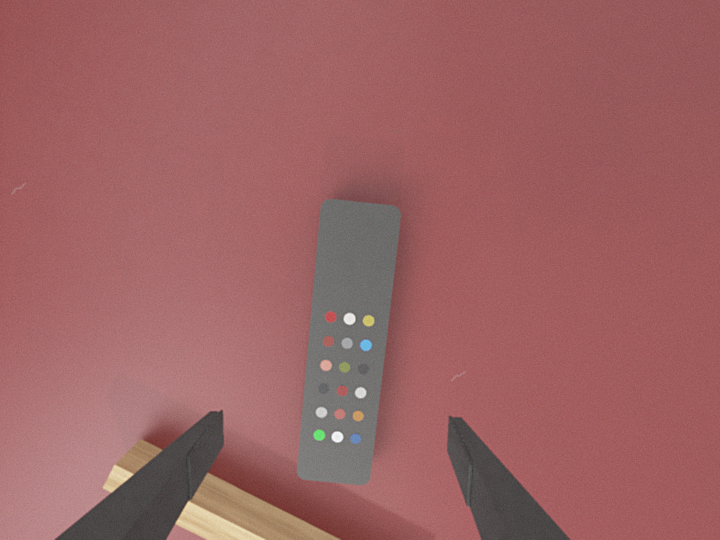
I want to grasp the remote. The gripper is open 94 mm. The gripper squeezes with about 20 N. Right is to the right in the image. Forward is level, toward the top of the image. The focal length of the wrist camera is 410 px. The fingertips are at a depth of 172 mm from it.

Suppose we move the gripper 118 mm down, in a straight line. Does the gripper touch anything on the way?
Yes

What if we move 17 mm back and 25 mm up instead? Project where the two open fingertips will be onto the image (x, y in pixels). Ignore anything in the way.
[202, 508] and [460, 514]

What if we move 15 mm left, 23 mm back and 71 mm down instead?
[240, 402] and [396, 406]

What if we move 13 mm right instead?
[254, 427] and [478, 432]

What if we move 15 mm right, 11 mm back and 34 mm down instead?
[276, 412] and [463, 417]
